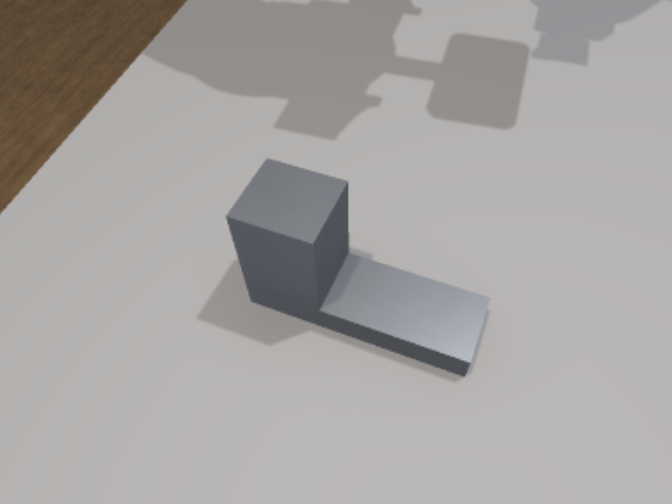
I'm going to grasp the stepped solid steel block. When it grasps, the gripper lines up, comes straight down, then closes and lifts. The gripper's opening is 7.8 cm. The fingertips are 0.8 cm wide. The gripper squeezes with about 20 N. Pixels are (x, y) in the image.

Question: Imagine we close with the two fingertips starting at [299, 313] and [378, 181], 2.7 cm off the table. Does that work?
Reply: Yes.
